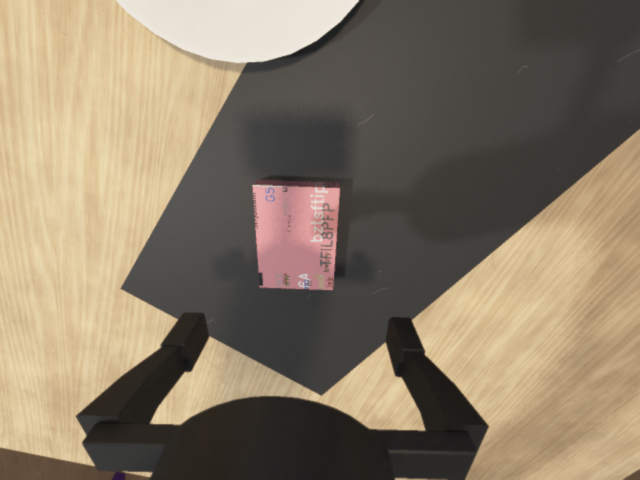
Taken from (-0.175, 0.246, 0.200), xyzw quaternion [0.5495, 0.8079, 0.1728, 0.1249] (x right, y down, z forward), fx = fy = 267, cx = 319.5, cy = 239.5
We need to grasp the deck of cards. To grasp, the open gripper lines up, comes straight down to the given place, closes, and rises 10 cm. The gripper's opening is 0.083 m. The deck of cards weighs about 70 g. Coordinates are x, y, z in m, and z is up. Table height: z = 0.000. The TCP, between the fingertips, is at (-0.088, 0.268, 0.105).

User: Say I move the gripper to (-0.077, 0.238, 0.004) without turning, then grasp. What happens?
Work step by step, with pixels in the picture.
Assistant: Open fingertips: (217, 237) and (320, 239)
Their height above the table: 0.004 m
Way in: a finger hits the deck of cards at (321, 254).
Answer: A finger hits the deck of cards on the way in.
